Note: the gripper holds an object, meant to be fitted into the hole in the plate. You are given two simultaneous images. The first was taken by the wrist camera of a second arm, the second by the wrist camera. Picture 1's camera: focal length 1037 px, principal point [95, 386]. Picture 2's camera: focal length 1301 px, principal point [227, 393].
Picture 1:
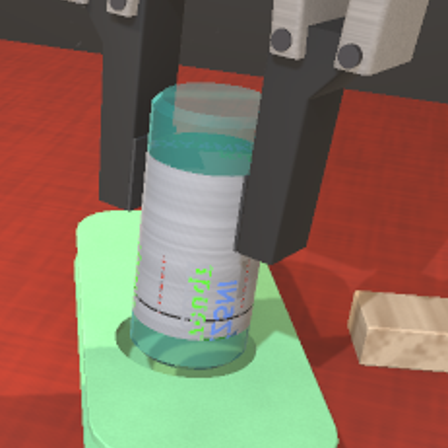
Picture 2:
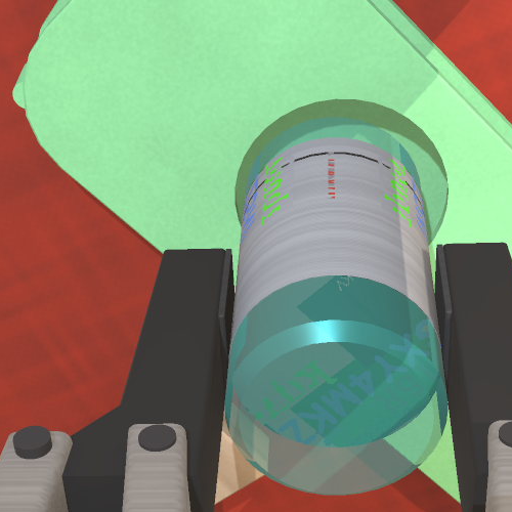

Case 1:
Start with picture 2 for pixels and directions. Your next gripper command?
It's lined up and straight, so slide it straight in.
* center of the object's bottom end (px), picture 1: [187, 344]
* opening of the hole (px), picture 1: [185, 341]
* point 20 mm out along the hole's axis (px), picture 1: [194, 271]
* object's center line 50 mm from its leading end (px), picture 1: [211, 156]
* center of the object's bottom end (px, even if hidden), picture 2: [332, 192]
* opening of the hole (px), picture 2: [340, 197]
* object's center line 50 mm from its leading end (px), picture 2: [335, 362]
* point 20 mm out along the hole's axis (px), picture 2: [342, 258]
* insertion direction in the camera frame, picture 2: [0.06, -0.61, 0.79]
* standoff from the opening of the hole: 0 mm
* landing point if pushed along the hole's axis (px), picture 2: [332, 191]
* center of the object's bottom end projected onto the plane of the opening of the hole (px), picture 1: [187, 344]
